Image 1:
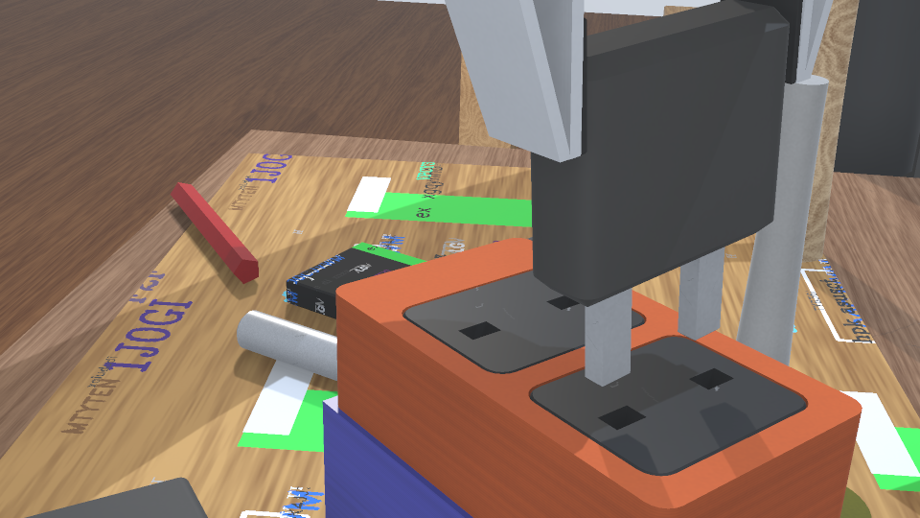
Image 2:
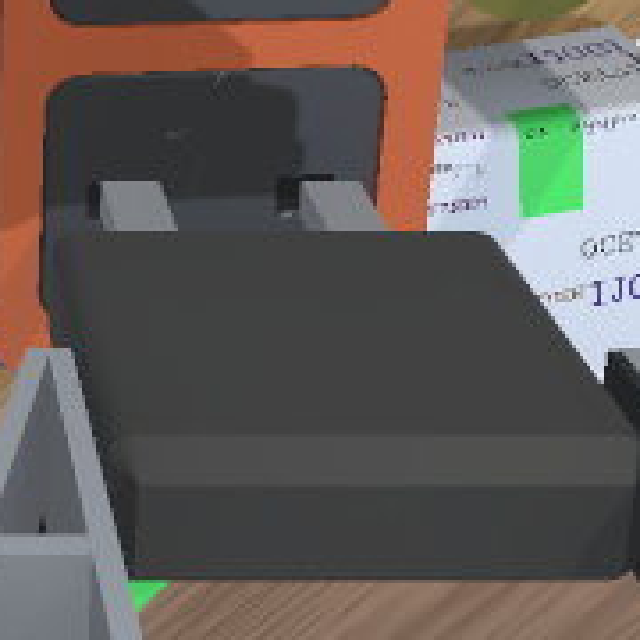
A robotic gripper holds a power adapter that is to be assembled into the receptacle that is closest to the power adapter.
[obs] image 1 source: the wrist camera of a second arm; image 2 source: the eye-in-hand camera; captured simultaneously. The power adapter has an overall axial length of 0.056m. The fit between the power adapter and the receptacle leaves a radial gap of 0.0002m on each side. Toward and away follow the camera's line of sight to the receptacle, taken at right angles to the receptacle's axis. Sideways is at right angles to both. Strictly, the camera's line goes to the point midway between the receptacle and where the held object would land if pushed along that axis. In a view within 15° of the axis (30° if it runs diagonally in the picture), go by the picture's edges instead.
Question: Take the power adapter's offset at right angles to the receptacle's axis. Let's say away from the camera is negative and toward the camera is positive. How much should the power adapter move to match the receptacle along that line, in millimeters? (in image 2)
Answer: -3.4 mm

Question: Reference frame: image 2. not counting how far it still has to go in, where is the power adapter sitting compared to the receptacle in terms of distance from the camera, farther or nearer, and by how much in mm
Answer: nearer, 3.4 mm

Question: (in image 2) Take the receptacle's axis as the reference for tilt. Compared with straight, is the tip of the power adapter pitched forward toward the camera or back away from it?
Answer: The tip is pitched back away from the camera.

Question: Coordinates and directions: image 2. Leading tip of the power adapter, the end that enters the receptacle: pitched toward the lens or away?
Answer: Away

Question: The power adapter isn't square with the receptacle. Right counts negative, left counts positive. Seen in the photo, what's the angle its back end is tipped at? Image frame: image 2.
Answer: 3°

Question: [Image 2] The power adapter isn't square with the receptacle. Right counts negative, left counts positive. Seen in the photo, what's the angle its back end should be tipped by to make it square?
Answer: -3°
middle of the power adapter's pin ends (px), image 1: (654, 354)
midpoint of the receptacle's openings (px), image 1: (668, 397)
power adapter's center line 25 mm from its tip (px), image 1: (659, 217)
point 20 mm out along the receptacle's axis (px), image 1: (681, 289)
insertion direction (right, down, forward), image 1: [-0.03, 0.92, 0.40]
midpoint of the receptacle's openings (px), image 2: (210, 196)
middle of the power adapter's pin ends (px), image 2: (228, 195)
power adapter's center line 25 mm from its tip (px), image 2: (285, 319)
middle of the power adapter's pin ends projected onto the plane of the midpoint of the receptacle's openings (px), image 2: (210, 166)
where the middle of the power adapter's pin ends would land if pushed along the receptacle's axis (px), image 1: (650, 388)
